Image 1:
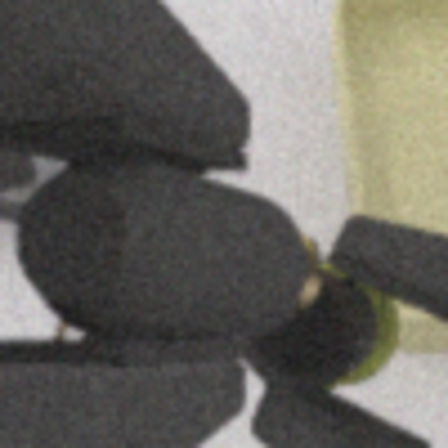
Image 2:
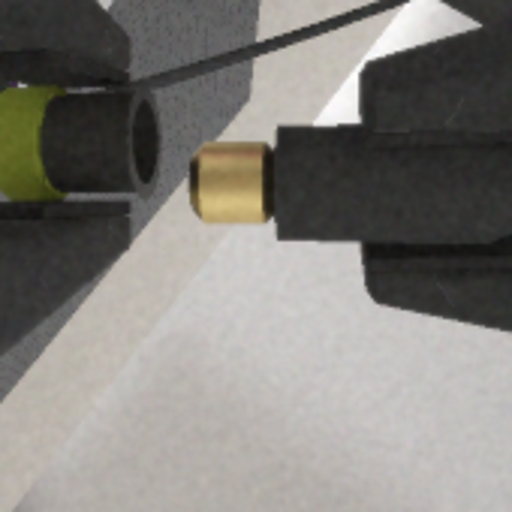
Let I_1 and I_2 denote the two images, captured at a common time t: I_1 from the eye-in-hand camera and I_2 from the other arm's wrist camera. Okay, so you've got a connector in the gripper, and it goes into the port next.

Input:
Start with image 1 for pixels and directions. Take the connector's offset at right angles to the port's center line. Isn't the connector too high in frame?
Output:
Yes

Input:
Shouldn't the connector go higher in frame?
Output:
No

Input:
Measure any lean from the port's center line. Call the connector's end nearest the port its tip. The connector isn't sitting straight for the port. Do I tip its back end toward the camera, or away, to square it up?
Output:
Toward

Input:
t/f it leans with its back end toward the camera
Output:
false

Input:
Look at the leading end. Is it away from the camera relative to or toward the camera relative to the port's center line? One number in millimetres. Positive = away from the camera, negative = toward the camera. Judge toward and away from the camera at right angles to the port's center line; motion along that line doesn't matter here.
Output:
0.5

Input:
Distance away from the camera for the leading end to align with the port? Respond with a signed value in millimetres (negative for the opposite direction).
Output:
-0.5

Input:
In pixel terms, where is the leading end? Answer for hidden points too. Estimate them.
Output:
(279, 273)

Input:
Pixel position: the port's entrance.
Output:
(297, 327)

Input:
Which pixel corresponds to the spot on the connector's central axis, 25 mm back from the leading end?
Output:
(199, 259)

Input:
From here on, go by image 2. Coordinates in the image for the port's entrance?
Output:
(145, 142)

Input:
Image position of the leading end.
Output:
(194, 182)

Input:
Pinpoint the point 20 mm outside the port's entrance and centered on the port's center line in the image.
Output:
(265, 140)

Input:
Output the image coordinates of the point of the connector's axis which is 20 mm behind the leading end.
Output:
(315, 183)

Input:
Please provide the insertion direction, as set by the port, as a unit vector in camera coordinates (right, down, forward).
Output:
[-0.97, 0.00, 0.25]

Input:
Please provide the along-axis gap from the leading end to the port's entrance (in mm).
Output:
7.4 mm

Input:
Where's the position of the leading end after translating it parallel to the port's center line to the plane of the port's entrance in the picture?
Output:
(151, 182)

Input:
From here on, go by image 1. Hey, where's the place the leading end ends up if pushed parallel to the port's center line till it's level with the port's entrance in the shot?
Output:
(296, 275)

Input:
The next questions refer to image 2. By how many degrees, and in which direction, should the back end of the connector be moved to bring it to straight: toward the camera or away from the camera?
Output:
3°, toward the camera

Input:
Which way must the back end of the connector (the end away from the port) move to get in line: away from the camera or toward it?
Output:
Toward it
